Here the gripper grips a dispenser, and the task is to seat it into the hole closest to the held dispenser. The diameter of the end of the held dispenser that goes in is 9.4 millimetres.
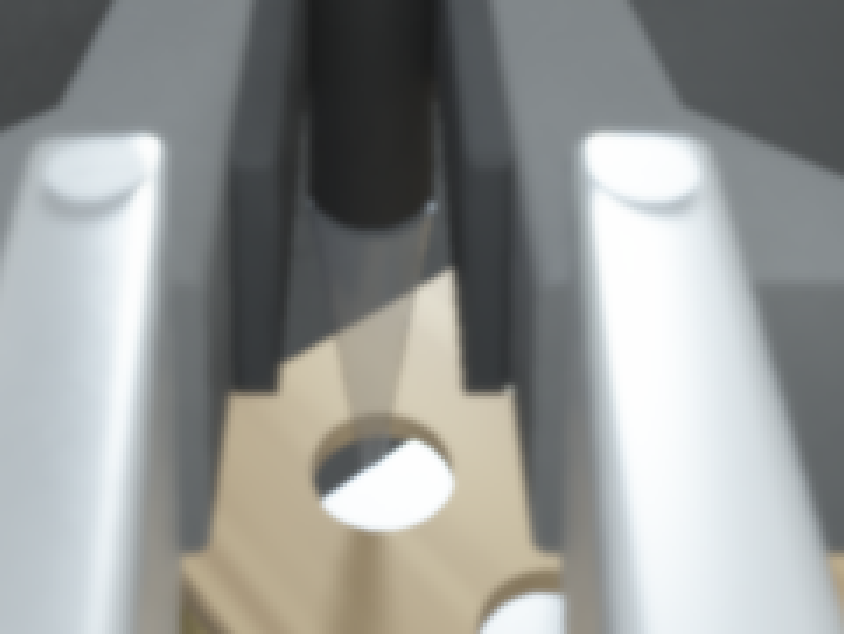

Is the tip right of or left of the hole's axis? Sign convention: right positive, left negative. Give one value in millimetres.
-1
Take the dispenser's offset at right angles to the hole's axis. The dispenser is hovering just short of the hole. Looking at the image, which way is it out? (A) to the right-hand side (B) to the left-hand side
B
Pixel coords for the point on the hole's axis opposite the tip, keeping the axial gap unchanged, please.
(381, 454)
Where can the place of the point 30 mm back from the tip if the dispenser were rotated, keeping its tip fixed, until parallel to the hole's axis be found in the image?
(370, 114)
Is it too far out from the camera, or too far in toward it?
Too far in toward the camera, 1 mm.
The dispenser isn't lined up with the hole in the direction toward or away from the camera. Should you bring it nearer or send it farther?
Farther
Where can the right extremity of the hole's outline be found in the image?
(452, 467)
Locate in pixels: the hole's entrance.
(381, 467)
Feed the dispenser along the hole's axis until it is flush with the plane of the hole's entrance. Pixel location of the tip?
(370, 474)
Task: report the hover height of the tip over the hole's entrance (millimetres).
1 mm
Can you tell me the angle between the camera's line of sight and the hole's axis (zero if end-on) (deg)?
46.6°
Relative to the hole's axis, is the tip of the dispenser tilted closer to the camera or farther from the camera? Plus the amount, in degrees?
Closer, 0.4°
